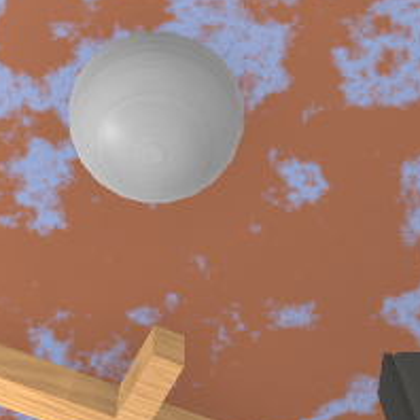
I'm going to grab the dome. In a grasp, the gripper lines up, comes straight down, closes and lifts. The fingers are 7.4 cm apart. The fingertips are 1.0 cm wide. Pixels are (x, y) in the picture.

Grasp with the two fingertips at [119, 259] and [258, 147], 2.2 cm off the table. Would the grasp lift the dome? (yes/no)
no
